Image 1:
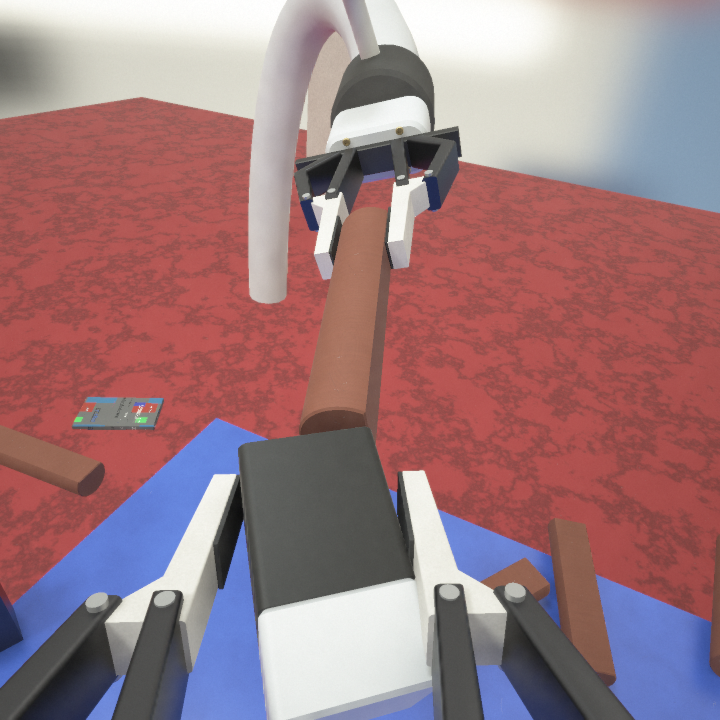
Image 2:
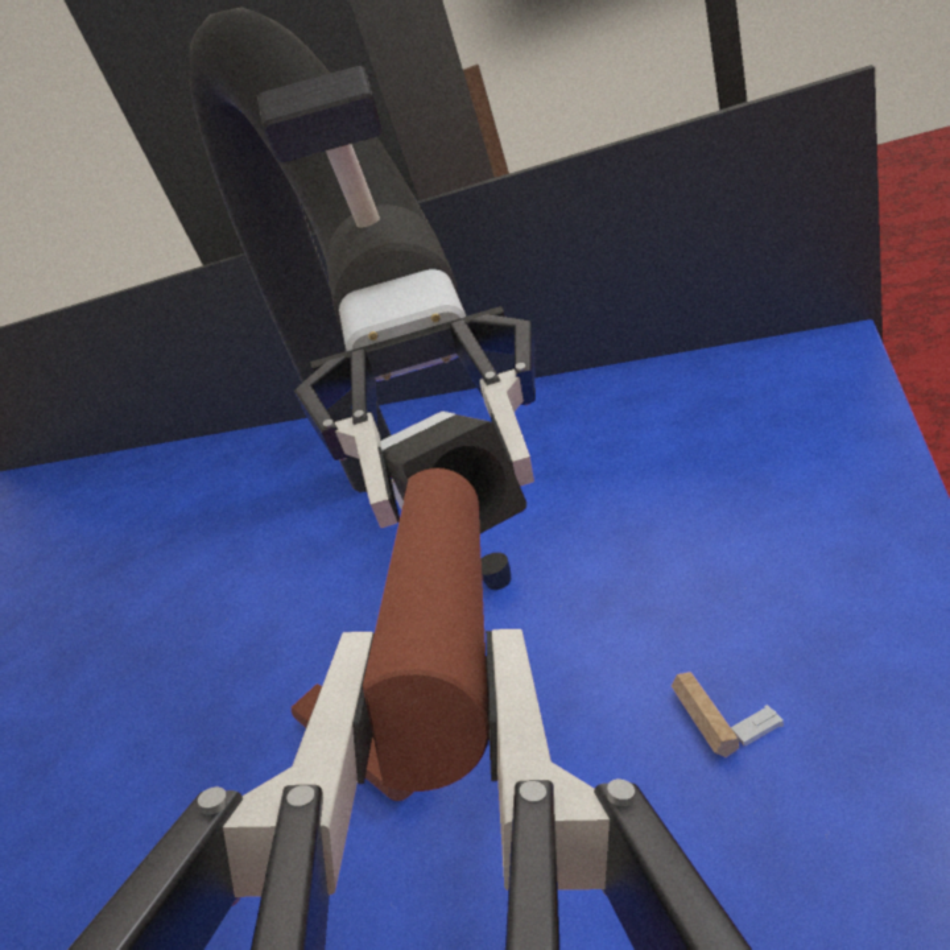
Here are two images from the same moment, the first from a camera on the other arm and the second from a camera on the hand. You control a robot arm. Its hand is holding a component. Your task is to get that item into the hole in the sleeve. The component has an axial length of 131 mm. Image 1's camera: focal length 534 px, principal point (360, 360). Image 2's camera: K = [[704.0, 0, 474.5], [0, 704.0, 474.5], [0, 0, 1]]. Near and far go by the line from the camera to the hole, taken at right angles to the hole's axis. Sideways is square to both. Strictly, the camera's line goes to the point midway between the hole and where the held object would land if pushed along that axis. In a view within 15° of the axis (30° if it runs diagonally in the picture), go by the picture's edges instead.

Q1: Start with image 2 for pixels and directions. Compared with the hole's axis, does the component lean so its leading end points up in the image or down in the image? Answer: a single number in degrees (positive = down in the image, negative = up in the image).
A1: -18
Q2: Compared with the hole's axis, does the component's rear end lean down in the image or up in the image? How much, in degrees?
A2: 18° down
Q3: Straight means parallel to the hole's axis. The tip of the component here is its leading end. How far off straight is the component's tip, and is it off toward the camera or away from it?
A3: 8°, away from the camera
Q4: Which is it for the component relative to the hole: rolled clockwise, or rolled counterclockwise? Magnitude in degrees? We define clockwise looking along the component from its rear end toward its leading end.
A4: 15° clockwise
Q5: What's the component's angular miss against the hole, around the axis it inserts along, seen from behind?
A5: 15 degrees clockwise
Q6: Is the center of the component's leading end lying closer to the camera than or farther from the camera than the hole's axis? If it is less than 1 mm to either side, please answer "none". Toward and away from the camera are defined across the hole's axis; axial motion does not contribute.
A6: Closer
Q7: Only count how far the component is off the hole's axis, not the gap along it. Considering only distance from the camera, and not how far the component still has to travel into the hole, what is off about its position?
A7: It is too close to the camera
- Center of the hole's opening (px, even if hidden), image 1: (303, 467)
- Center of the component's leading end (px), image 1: (344, 437)
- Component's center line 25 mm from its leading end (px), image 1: (351, 385)
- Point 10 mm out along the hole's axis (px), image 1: (298, 441)
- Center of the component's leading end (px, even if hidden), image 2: (437, 507)
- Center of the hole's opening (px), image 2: (467, 486)
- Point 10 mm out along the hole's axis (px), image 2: (474, 490)
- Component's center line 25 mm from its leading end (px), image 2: (434, 533)
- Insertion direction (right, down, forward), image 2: [-0.30, -0.14, 0.94]
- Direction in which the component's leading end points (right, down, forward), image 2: [-0.01, -0.33, 0.94]
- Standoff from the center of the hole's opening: 8.5 mm
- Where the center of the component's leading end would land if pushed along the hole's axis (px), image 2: (431, 503)
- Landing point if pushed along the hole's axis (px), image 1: (349, 459)
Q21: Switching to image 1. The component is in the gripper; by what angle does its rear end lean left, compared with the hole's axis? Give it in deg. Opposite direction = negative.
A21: -19
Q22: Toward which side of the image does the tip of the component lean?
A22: Left
